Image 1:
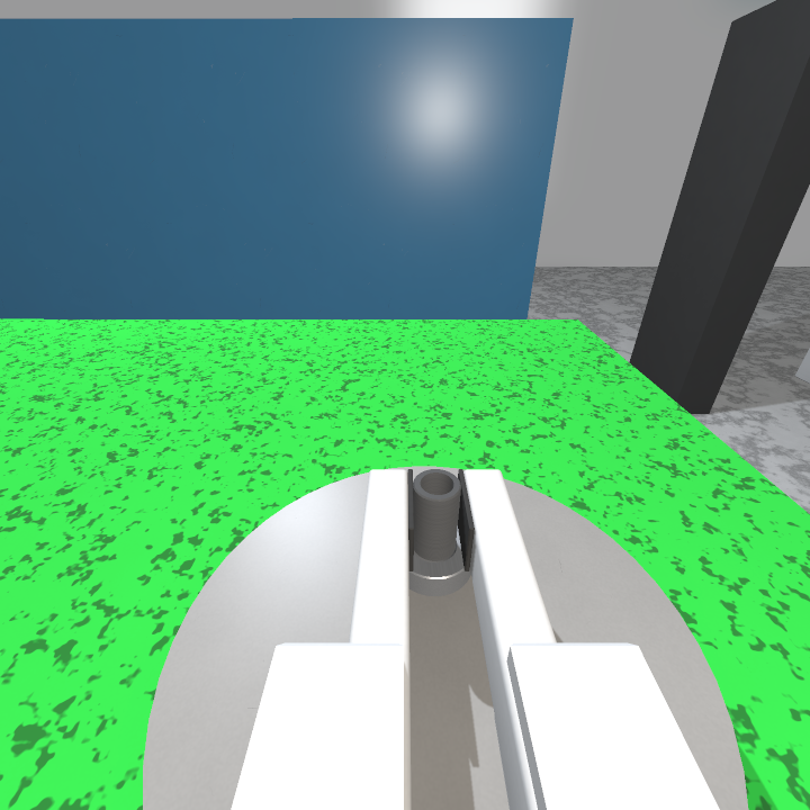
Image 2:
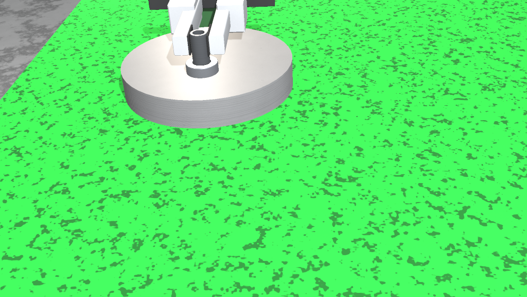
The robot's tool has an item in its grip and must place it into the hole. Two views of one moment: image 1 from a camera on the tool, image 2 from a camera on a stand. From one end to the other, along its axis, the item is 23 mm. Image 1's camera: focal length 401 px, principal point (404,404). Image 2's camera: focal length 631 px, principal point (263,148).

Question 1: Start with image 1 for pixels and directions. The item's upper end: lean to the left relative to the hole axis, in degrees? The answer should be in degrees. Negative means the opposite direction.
0
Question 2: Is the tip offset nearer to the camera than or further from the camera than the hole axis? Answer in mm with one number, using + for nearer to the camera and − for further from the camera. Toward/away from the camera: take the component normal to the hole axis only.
0.1
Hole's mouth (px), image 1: (433,543)
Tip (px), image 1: (433,543)
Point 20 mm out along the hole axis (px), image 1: (436,491)
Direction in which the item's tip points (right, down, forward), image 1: [0.00, 0.87, 0.50]
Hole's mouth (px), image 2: (201,61)
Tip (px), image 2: (201,61)
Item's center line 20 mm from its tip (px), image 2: (198,36)
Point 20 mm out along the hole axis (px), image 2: (199,36)
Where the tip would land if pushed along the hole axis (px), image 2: (201,61)
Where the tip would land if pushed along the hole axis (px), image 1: (433,543)
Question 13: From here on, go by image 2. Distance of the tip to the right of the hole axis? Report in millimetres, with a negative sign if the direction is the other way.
0.0
